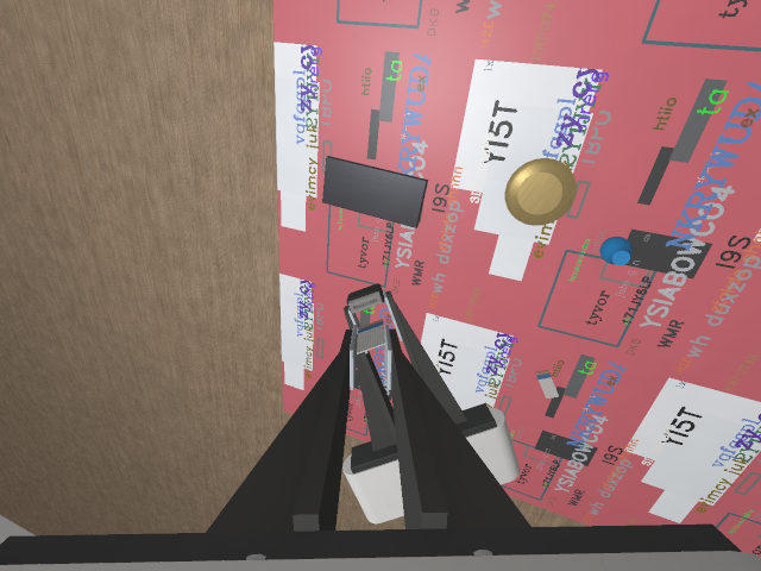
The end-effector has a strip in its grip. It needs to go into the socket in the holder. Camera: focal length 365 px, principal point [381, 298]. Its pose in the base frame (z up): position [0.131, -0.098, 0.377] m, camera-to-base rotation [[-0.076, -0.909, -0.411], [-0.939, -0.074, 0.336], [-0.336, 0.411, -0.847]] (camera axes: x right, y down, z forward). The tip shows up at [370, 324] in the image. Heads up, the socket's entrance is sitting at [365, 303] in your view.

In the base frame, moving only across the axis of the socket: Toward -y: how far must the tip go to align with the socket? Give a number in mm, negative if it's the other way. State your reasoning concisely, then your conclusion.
Move to the right ≈ -3.4 mm, along [-0.12, -0.93, -0.35]
Move away from the viewer ≈ -5.4 mm, along [-0.98, 0.04, 0.21]
y: -3.4 × -0.93 + -5.4 × 0.04 = 2.9 mm
So: -2.9
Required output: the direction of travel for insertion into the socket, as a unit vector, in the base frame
[-0.18, 0.37, -0.91]
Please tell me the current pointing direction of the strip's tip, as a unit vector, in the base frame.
[-0.18, 0.37, -0.91]
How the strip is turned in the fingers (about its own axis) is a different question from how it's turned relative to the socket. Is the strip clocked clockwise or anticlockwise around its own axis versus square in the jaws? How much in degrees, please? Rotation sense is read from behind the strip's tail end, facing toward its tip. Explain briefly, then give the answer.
Across its tip, its midline runs from [358, 328] to [382, 319]
Square in the fingers, that would run from [358, 324] to [383, 324]
So it's rolled about 20° anticlockwise
So: 20° anticlockwise
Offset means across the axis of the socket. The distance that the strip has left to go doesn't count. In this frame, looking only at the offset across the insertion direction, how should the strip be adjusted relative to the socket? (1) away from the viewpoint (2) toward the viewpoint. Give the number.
2
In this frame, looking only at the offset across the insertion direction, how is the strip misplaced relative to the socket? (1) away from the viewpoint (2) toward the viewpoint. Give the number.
1
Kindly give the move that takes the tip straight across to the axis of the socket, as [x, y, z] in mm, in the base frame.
[5.6, 3.0, 0.1]
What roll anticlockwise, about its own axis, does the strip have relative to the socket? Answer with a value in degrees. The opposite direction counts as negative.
0
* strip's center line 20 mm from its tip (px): [370, 336]
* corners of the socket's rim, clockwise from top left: [353, 306], [376, 297], [377, 300], [354, 309]
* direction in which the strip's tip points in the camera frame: [-0.03, -0.24, 0.97]
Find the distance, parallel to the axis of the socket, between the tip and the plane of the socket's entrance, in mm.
Unclear from nearly end-on: roughly 12 to 36 mm. A look from the side would settle it.
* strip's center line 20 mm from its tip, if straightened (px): [370, 336]
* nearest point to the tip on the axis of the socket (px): [364, 314]
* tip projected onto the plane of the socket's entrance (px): [370, 312]
